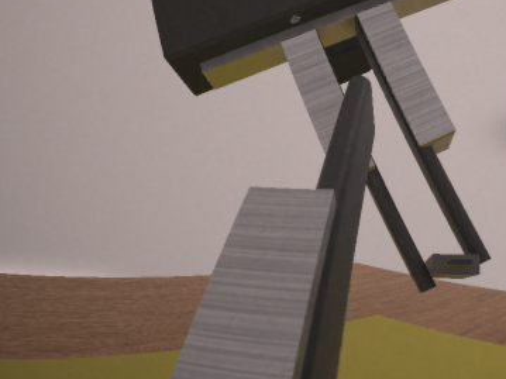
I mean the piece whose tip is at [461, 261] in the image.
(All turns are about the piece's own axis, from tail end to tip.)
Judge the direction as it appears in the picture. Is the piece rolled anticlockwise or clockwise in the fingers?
Clockwise
